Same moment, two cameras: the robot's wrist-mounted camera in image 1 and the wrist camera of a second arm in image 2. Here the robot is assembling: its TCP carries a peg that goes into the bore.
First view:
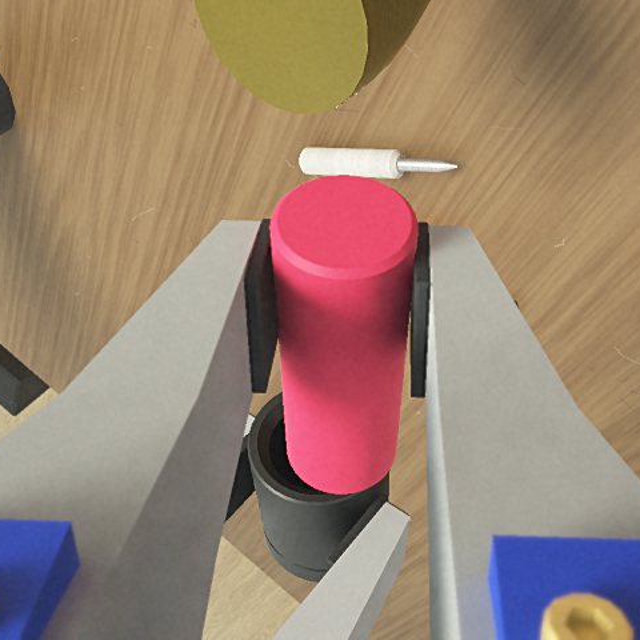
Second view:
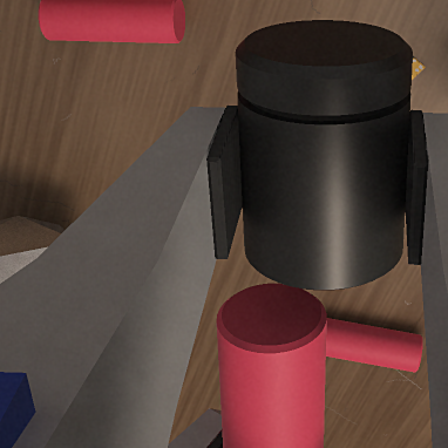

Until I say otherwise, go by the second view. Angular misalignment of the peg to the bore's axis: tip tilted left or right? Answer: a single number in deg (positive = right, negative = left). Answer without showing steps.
1

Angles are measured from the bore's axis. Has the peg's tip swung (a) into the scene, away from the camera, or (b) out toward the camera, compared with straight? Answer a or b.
b

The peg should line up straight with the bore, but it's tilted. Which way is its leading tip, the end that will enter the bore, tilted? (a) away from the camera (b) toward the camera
b

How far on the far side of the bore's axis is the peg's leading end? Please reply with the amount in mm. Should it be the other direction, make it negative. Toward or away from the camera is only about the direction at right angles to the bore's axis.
-3

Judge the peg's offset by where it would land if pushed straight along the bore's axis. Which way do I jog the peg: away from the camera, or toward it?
away

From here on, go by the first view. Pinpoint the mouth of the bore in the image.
[318, 439]

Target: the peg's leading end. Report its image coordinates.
[341, 447]

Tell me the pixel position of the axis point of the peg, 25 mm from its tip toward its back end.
[342, 359]

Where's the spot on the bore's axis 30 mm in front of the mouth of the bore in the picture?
[310, 341]

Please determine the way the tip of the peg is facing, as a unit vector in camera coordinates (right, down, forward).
[-0.03, 0.65, 0.76]

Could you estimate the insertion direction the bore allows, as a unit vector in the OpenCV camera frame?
[0.00, 0.64, 0.77]

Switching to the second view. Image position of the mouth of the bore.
[324, 246]

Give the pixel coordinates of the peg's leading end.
[271, 312]

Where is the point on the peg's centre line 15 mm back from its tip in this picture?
[272, 380]

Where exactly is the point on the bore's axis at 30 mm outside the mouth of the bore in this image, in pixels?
[323, 386]

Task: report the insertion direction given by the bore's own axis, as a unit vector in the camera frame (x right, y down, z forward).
[0.02, -0.91, -0.42]

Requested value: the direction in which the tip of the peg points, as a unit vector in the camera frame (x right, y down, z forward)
[0.03, -0.90, -0.44]

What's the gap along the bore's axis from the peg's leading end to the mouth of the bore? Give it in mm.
11 mm

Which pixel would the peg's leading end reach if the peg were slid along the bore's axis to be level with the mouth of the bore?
[270, 257]

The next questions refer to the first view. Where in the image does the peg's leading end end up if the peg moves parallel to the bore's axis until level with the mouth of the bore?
[343, 478]
